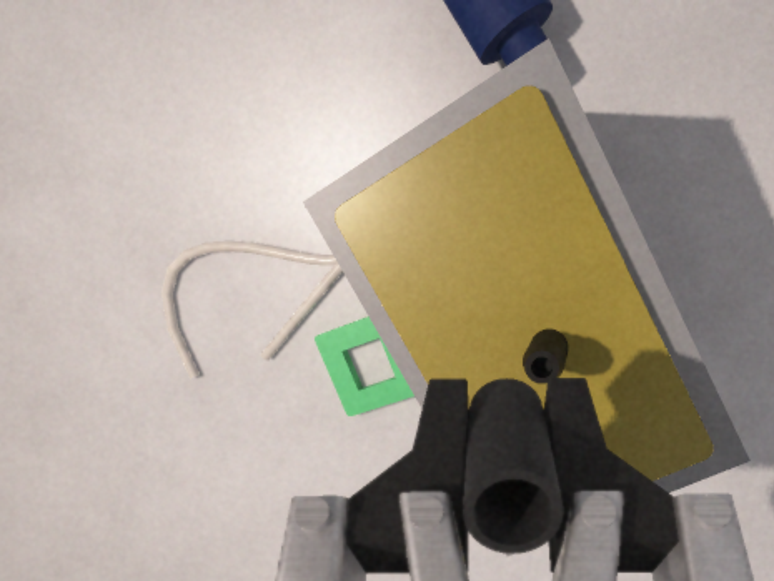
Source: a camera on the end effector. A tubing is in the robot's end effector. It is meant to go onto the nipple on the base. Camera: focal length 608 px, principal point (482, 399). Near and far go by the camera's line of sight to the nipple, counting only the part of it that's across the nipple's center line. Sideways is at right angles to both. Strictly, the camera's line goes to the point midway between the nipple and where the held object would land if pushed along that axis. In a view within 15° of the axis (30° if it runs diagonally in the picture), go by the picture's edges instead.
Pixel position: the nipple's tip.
(541, 367)
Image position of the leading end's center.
(506, 411)
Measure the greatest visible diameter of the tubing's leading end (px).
73
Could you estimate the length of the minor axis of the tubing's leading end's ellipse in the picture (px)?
66
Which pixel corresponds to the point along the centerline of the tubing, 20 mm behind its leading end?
(510, 471)
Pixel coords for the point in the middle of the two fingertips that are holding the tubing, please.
(506, 403)
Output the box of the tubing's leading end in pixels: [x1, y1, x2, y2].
[469, 377, 542, 444]
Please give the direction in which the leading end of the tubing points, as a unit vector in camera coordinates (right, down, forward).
[0.01, -0.40, 0.92]
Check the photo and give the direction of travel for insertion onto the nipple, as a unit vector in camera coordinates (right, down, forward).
[0.18, -0.29, 0.94]
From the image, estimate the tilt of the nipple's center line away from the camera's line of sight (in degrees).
14.7
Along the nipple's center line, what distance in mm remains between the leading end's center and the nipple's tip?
Can't tell exactly from nearly end-on: about 27 to 41 mm. A side view would help.
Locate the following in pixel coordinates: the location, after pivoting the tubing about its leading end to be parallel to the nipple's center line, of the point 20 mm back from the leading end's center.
(485, 455)
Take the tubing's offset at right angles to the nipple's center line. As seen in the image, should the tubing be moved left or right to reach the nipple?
Right
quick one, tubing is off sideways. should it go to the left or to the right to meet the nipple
to the right
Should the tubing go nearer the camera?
Yes
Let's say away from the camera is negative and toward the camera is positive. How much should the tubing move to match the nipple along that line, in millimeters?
+1.7 mm
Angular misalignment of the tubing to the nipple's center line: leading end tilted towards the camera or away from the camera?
Towards
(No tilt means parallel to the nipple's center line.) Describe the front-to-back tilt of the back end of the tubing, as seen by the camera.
Leaning away from the camera
